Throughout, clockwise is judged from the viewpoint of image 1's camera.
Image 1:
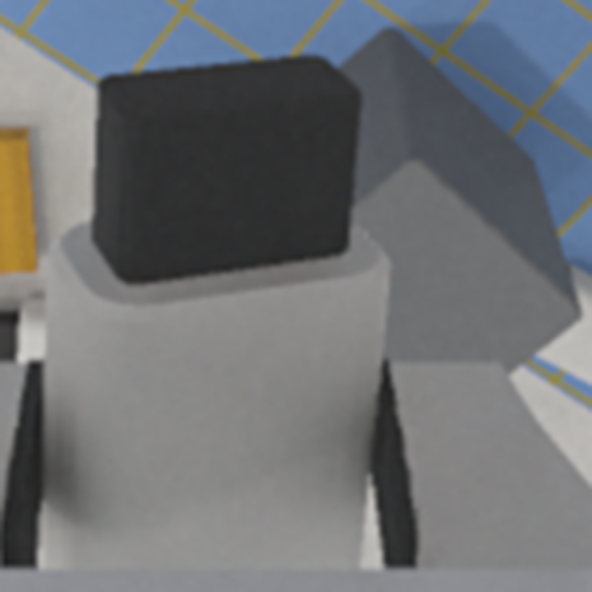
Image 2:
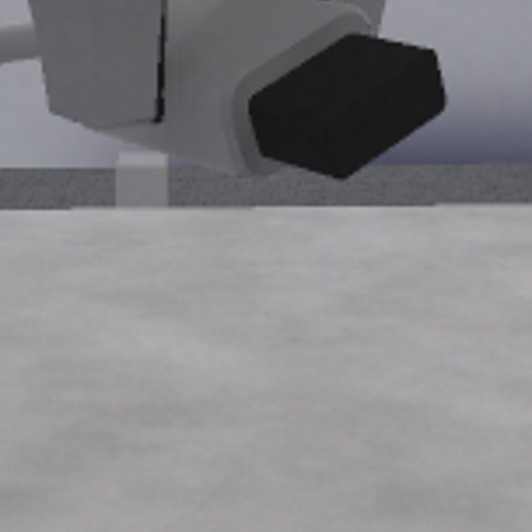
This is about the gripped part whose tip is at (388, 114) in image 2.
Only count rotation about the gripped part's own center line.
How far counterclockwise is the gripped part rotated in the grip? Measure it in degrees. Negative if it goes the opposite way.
+21
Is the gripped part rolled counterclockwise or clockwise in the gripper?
Counterclockwise
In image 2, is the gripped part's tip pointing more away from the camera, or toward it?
Toward
